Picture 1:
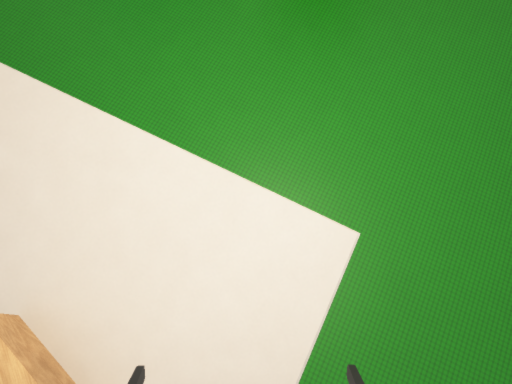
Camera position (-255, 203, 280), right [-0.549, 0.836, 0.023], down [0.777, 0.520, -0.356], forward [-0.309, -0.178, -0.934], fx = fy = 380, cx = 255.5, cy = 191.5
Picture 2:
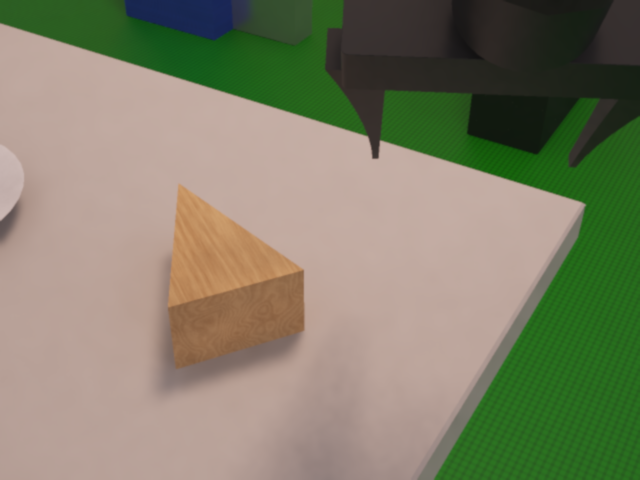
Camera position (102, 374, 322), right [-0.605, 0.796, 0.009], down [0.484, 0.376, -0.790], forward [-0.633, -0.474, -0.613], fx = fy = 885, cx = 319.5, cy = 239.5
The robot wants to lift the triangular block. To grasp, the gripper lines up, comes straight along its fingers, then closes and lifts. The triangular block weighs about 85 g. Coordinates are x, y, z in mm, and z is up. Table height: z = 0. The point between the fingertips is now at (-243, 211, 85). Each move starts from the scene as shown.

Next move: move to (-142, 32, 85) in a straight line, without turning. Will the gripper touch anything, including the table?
No

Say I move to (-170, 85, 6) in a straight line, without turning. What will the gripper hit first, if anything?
The triangular block

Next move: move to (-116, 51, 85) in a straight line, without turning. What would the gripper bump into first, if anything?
Nothing
